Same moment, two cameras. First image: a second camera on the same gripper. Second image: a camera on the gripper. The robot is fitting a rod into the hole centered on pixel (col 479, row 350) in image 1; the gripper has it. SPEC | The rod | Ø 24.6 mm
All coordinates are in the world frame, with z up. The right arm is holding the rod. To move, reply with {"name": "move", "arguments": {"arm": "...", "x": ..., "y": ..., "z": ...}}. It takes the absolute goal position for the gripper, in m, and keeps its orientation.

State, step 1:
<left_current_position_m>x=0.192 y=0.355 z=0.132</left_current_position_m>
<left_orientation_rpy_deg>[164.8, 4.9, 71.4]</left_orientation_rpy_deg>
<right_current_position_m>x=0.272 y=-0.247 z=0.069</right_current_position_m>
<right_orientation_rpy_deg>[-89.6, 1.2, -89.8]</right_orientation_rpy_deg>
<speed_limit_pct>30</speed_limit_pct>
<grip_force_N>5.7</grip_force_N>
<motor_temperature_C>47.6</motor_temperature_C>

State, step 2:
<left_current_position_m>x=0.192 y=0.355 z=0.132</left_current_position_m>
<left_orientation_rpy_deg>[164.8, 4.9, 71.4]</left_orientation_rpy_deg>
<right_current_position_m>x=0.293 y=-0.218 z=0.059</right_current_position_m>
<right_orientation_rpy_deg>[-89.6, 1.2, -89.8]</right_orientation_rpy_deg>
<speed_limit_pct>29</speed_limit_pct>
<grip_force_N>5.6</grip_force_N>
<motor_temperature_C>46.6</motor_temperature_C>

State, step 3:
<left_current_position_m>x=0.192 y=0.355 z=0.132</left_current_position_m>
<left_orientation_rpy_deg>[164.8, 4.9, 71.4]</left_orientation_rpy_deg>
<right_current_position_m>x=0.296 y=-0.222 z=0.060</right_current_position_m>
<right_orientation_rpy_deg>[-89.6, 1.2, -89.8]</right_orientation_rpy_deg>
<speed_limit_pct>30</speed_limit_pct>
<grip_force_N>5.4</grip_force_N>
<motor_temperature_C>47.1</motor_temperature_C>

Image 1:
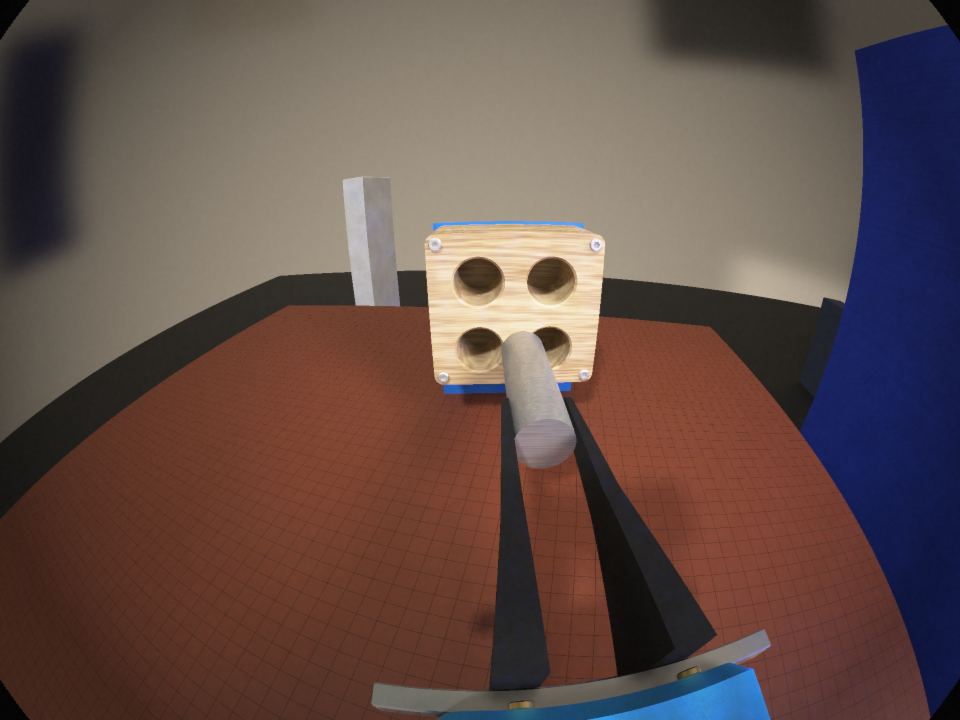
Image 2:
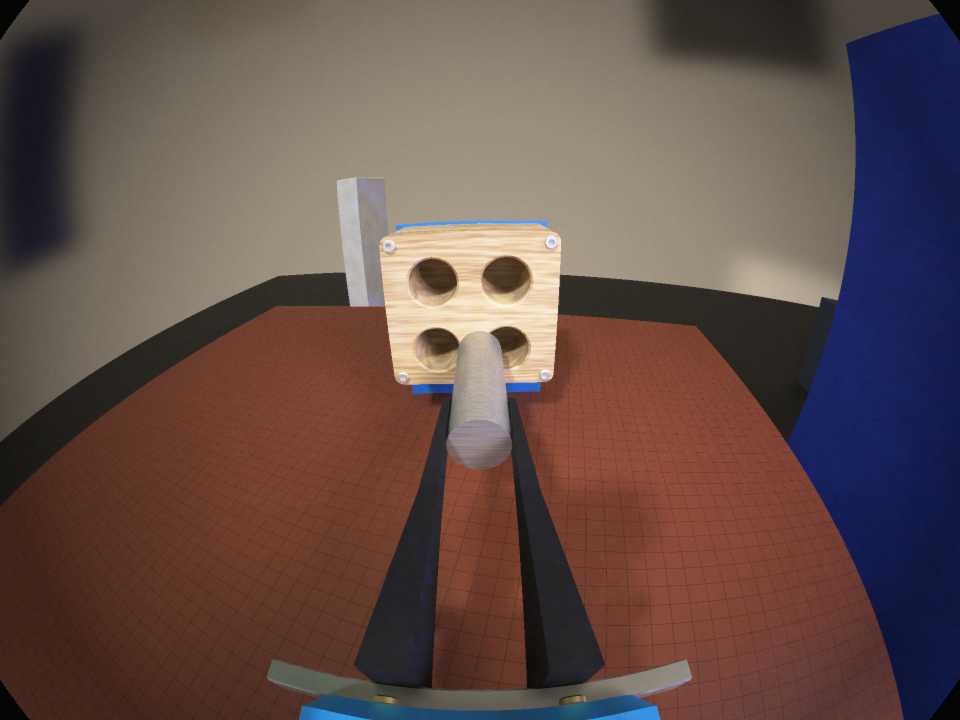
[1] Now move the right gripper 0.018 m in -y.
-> {"name": "move", "arguments": {"arm": "right", "x": 0.296, "y": -0.240, "z": 0.060}}
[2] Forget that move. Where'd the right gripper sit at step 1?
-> x=0.272 y=-0.247 z=0.069
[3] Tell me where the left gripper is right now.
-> x=0.192 y=0.355 z=0.132
